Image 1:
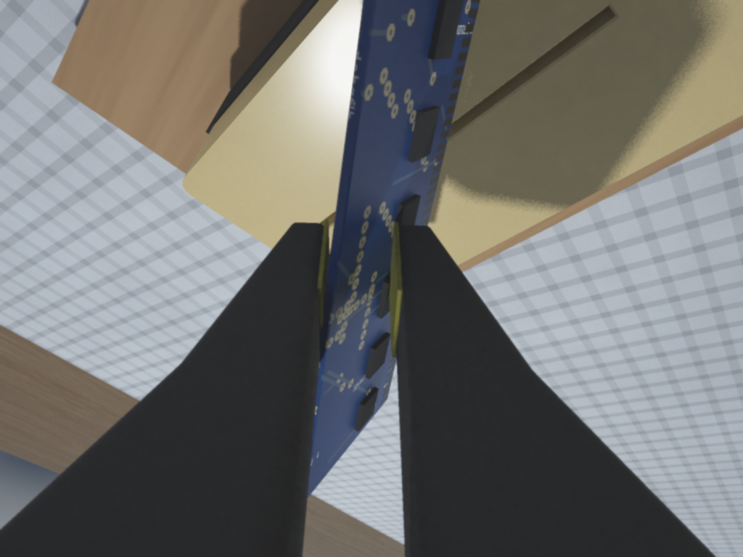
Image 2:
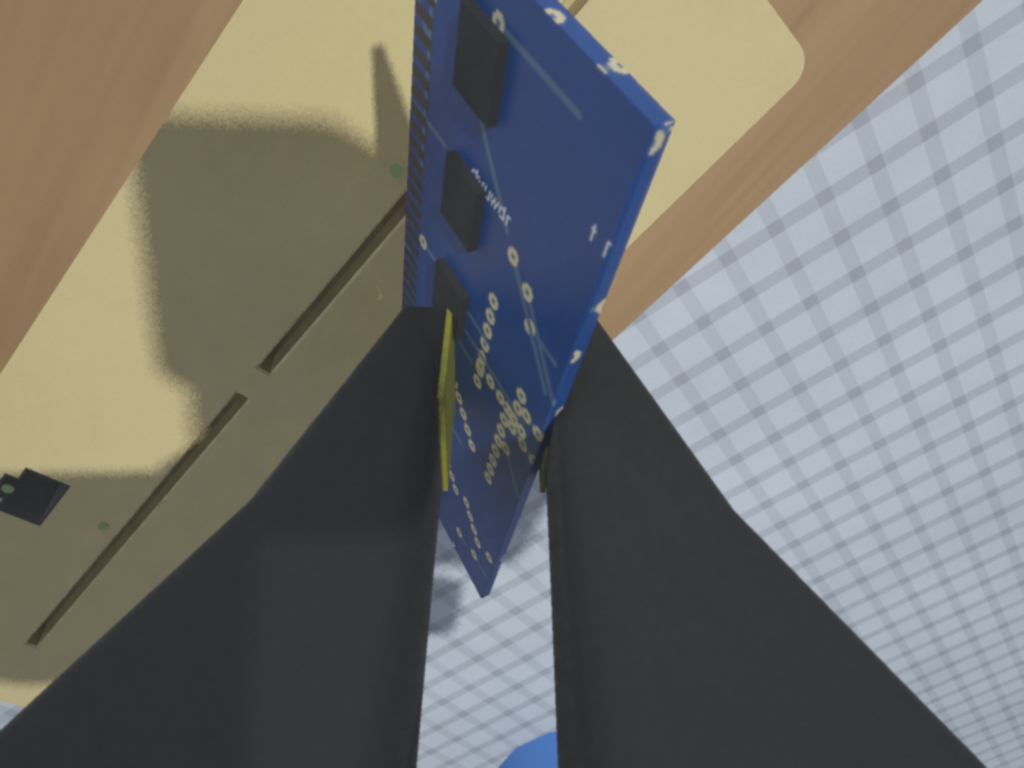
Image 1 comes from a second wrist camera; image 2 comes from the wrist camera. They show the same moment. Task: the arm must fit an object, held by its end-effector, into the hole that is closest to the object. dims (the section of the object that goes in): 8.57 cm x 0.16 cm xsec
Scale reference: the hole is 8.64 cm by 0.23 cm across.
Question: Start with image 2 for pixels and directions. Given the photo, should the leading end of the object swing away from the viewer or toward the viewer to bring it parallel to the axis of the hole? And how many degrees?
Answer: away, 22 degrees

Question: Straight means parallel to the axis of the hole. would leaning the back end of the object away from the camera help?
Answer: no

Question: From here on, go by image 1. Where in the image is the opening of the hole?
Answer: (421, 153)

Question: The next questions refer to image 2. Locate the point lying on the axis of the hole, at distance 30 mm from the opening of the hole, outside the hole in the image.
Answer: (426, 278)

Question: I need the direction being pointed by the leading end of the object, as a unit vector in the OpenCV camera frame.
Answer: [-0.48, -0.76, 0.44]

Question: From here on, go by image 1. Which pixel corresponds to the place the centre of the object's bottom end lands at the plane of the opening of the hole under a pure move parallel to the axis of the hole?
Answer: (430, 152)

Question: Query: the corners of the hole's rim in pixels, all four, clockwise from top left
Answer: (302, 236), (601, 12), (608, 22), (309, 241)

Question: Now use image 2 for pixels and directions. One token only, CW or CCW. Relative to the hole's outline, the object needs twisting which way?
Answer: CW

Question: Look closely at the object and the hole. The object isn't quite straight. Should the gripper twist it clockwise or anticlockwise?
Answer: clockwise

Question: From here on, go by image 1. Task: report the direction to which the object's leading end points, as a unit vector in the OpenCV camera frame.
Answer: [0.48, -0.39, 0.79]

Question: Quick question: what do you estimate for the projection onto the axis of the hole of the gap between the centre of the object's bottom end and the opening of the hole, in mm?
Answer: 24.1 mm

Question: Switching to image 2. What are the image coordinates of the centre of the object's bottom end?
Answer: (408, 261)

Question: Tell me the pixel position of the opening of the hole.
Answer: (419, 188)

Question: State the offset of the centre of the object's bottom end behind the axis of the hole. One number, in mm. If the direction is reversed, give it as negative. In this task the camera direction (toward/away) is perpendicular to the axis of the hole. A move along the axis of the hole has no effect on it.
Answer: 0.6

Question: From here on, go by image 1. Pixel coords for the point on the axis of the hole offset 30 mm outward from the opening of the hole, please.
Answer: (408, 254)

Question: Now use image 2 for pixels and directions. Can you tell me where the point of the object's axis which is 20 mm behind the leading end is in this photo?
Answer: (481, 380)

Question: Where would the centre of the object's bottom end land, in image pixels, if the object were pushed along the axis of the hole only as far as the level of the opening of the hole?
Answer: (405, 192)

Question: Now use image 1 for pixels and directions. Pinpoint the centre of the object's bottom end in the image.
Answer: (422, 230)

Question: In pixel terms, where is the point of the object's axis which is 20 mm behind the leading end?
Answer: (371, 270)

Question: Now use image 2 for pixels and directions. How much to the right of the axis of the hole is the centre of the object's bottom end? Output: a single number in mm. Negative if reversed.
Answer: -2.1

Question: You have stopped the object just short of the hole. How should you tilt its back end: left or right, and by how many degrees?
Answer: Left, 22°

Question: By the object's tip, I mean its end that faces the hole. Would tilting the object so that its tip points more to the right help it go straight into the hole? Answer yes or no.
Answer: yes
